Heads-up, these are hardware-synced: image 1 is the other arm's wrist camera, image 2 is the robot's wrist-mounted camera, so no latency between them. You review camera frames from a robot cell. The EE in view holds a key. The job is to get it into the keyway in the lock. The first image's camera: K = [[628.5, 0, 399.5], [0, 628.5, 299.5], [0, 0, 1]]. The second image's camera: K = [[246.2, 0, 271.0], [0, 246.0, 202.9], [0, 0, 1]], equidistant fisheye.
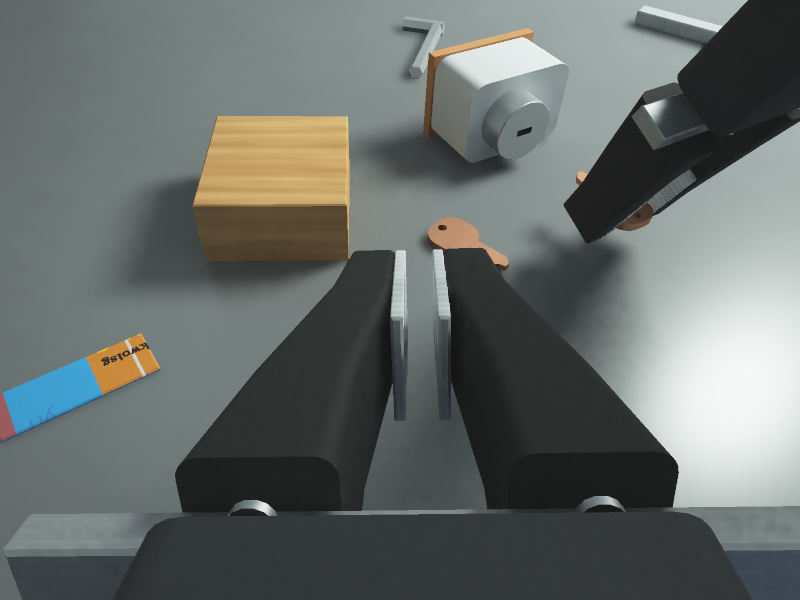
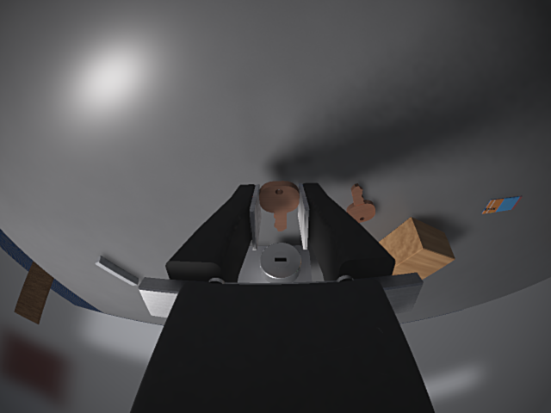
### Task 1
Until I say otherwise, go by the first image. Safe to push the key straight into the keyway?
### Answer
Yes. It's lined up and straight, so push it straight in.
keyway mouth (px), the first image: (524, 131)
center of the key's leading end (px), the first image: (578, 174)
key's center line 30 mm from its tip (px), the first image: (626, 211)
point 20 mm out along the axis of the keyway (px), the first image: (550, 152)
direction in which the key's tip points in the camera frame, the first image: [-0.51, -0.64, 0.57]
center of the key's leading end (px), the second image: (279, 229)
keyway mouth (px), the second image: (280, 259)
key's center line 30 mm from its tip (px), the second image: (279, 196)
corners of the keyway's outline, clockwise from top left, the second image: (274, 257), (286, 257), (286, 261), (274, 261)
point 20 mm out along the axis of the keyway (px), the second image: (280, 245)
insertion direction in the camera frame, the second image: [0.04, 0.66, 0.75]
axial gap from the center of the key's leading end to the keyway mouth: 40 mm
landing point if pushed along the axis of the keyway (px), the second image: (280, 260)
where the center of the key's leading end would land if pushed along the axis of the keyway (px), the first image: (524, 131)
